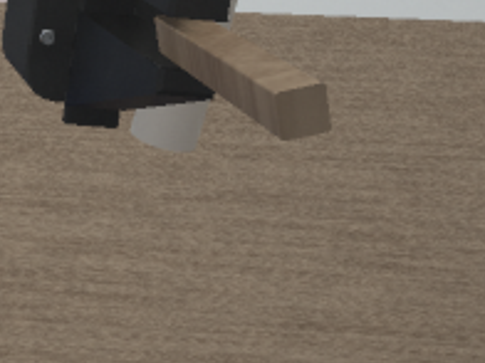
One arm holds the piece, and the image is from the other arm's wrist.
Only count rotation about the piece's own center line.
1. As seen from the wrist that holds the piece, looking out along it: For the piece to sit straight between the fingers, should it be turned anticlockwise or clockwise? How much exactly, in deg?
18 degrees anticlockwise
